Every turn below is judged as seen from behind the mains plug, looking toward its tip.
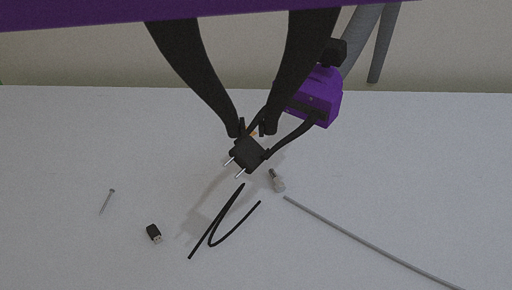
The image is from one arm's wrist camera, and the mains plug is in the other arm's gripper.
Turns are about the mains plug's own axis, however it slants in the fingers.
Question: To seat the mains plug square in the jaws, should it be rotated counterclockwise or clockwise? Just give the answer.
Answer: clockwise
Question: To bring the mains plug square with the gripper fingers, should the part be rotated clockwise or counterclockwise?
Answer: clockwise
